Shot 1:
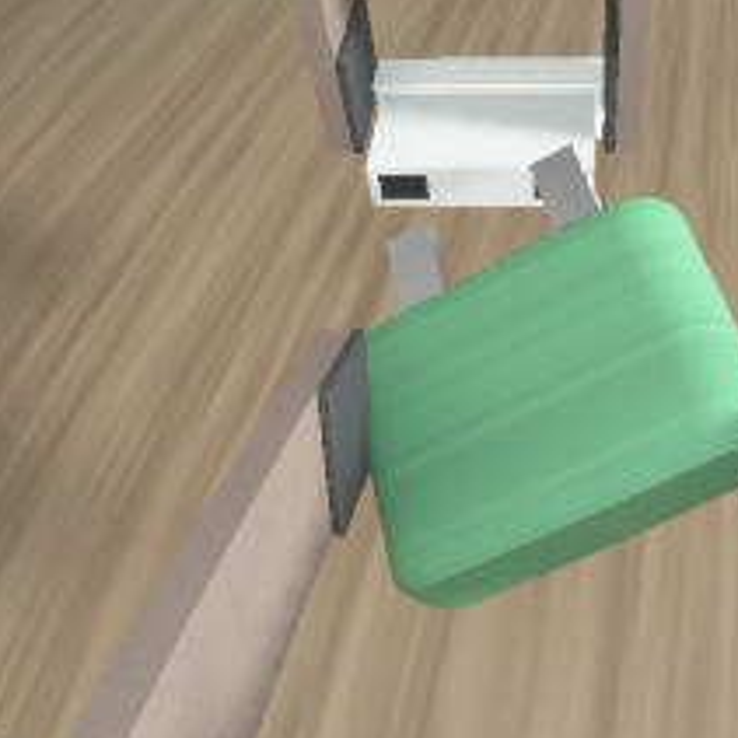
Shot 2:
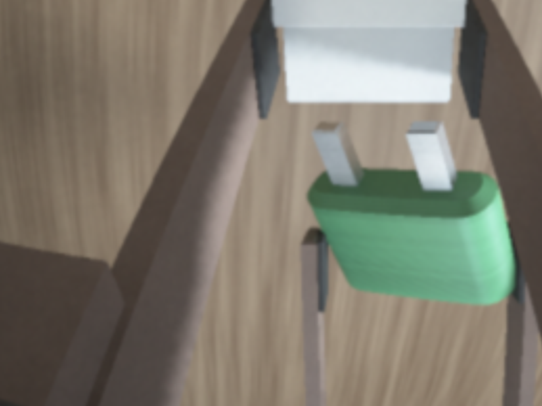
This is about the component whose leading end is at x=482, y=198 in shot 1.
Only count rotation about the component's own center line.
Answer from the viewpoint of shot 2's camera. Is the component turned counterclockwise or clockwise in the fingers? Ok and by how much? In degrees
24.0° clockwise

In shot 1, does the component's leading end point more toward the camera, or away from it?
away
